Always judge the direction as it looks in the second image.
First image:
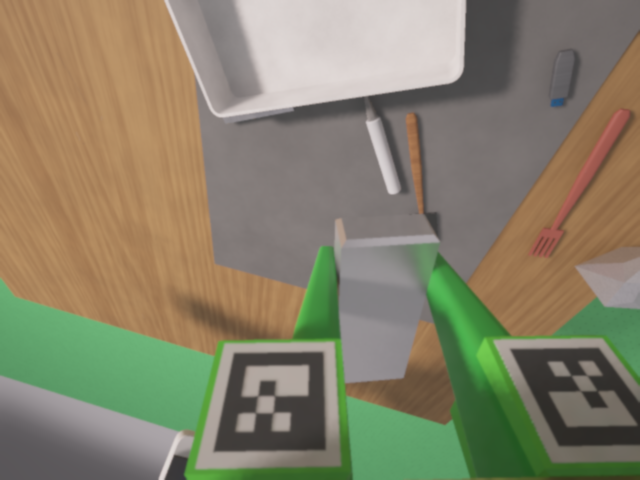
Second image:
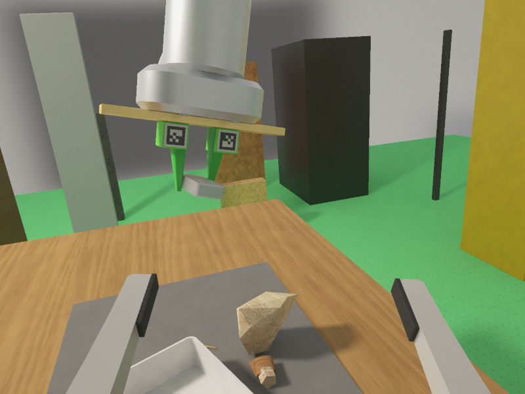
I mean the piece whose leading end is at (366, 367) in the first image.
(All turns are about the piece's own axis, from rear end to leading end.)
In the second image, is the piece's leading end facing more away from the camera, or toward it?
toward

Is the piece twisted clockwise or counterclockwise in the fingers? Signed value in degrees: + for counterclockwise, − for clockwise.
-4.3
